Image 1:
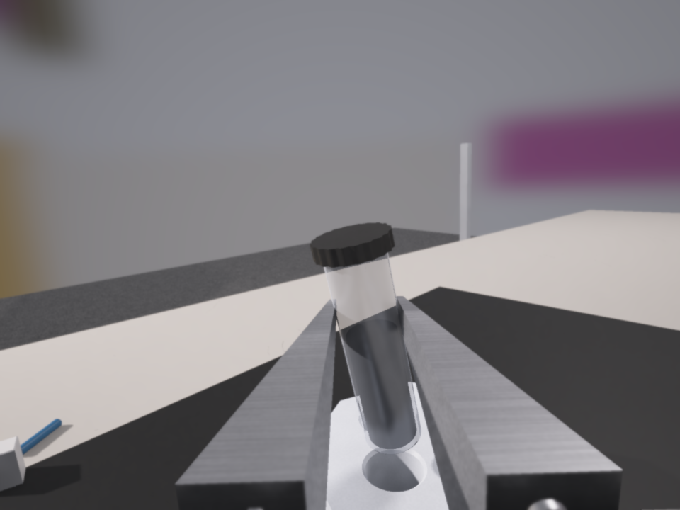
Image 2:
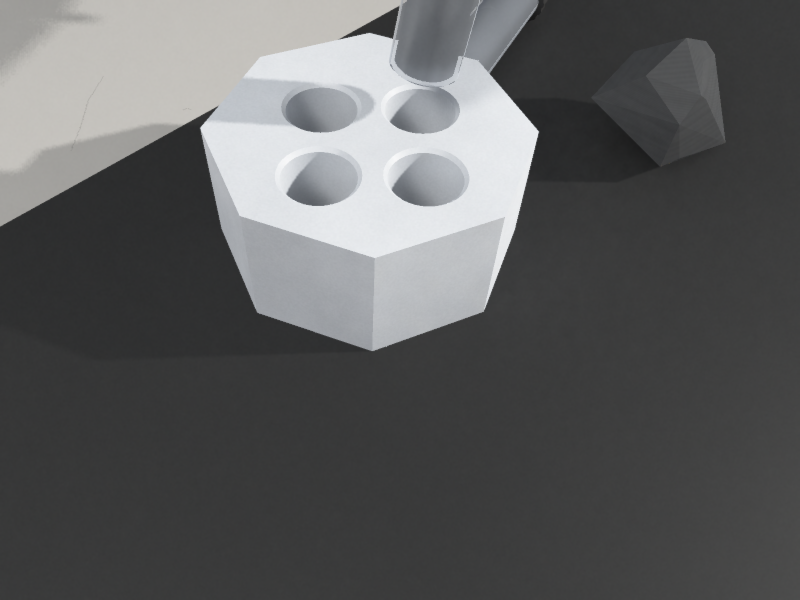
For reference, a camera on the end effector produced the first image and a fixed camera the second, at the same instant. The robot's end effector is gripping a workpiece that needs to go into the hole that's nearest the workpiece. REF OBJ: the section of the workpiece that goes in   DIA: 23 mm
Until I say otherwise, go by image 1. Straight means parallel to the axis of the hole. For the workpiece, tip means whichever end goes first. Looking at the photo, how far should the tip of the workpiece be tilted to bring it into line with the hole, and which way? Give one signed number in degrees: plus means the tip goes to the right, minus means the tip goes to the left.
-8°
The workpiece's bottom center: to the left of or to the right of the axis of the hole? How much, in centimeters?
0.01 cm right
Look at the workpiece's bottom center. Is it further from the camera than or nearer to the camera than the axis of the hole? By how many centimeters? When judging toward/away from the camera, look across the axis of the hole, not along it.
0.01 cm further
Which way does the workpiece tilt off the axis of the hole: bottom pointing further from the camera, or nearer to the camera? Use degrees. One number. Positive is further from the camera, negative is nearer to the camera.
6
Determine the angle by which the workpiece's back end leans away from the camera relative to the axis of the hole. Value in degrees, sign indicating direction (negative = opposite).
-6
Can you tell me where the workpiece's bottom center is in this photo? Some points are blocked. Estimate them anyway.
(393, 434)
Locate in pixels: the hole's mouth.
(394, 466)
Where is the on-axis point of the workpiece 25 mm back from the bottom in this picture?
(382, 382)
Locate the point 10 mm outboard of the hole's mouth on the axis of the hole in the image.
(393, 445)
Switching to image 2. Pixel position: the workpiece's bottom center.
(423, 69)
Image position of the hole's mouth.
(420, 107)
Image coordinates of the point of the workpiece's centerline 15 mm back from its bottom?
(434, 25)
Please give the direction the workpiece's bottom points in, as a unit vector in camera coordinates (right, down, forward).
[-0.20, 0.67, 0.71]
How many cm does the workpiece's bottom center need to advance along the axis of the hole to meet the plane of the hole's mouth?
1.51 cm
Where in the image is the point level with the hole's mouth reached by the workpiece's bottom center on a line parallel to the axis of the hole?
(420, 107)
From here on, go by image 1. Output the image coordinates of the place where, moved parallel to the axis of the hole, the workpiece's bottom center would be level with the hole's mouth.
(394, 466)
